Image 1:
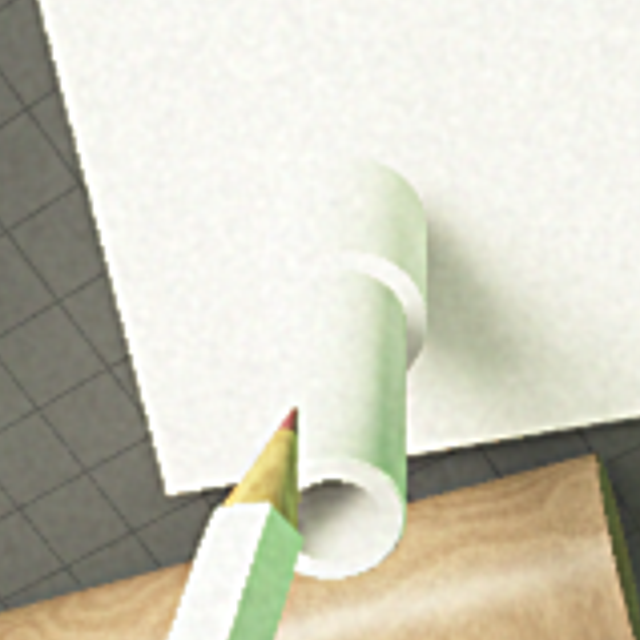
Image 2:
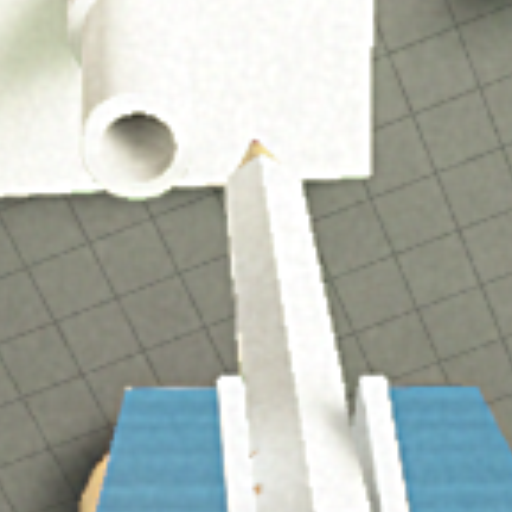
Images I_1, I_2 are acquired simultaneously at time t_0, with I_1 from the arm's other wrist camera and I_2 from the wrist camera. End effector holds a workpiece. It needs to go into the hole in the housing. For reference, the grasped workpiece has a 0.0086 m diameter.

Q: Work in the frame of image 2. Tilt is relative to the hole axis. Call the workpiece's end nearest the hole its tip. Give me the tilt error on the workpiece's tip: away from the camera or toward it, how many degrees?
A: Away from the camera, 9°

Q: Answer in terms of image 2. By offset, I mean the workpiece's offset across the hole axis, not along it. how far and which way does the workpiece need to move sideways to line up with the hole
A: 13 mm left

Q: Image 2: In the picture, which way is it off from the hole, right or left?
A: right
